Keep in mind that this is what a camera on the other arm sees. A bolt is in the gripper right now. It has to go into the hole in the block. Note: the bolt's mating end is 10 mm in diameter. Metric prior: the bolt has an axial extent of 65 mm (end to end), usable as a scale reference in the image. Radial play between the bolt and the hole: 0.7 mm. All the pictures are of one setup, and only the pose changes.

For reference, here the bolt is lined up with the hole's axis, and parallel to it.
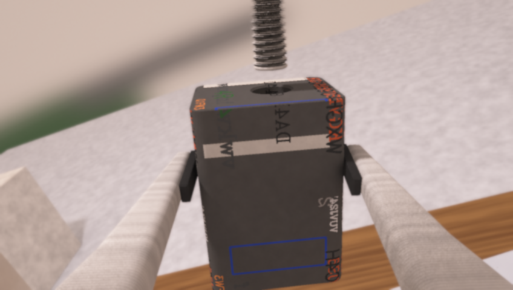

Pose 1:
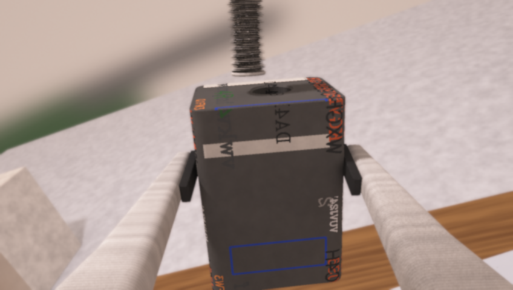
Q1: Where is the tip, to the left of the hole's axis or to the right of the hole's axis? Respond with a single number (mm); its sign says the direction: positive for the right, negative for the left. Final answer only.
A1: -6.3

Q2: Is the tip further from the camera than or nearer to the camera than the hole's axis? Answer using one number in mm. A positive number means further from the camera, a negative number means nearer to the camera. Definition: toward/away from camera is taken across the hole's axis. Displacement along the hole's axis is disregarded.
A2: -3.3

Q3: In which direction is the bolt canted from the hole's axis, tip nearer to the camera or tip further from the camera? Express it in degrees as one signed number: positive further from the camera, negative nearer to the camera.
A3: -5.2
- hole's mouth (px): [271, 89]

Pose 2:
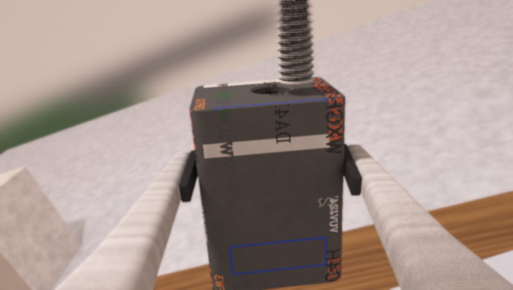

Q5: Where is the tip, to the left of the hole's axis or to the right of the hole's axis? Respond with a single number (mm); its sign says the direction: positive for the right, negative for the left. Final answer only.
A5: 7.0

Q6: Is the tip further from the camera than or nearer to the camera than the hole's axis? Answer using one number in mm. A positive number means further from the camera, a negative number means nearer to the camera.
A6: -5.5

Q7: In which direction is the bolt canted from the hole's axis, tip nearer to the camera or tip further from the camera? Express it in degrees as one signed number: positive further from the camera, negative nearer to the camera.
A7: 0.0
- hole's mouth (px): [271, 89]

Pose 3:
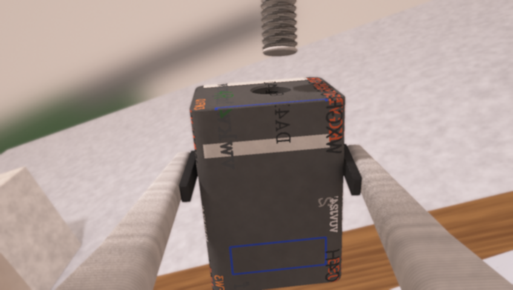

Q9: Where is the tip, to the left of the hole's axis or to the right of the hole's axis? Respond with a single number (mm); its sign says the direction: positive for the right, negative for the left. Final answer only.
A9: 2.8

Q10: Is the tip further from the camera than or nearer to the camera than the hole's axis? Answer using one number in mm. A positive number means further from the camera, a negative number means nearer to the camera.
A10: -3.0

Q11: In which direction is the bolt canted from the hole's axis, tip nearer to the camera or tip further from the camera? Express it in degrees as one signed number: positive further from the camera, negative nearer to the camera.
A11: -19.1
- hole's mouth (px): [271, 89]

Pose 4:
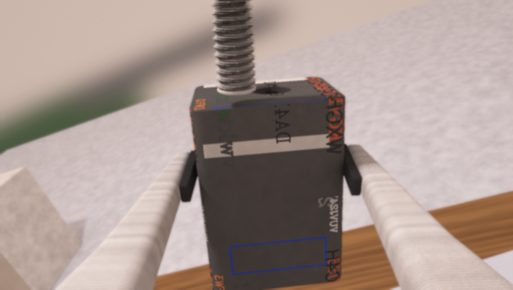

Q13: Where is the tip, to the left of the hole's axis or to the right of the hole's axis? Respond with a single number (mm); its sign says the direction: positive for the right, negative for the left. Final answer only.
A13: -9.4

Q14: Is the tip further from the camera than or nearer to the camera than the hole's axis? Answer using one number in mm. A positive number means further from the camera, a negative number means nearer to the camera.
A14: -15.6

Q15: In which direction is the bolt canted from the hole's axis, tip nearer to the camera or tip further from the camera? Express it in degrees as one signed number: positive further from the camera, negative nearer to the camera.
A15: 2.8
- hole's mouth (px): [271, 89]
